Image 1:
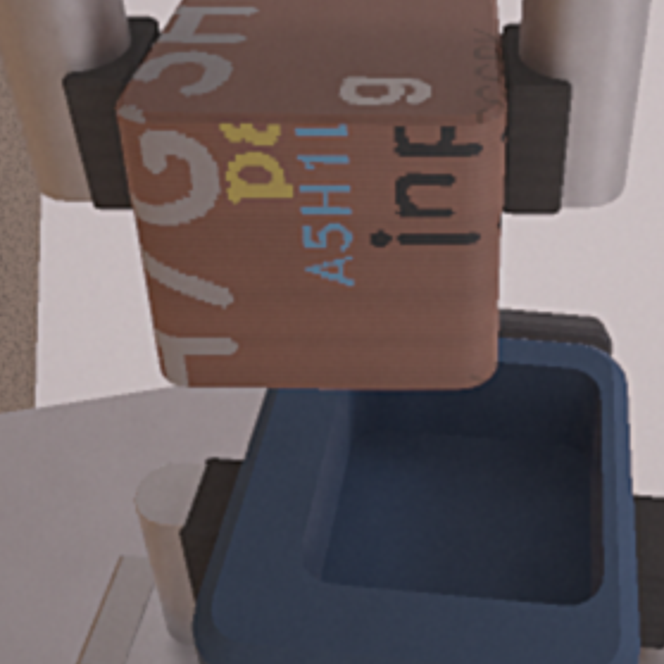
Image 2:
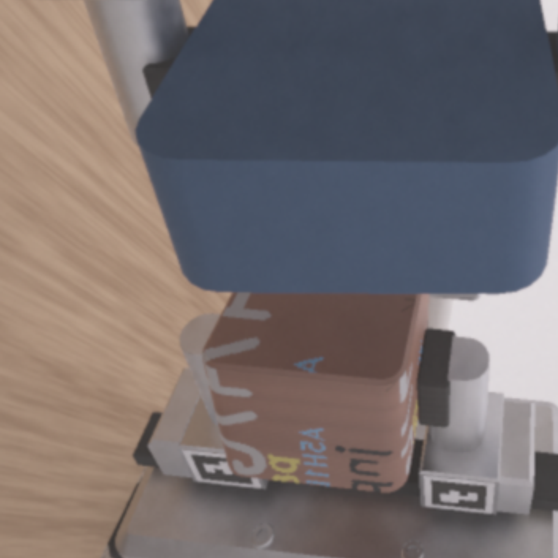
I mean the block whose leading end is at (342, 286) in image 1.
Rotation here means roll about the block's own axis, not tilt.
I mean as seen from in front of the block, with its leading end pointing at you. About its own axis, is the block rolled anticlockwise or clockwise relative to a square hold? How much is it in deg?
0 deg
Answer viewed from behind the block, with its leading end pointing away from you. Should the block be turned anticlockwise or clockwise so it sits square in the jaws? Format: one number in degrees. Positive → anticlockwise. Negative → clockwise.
0
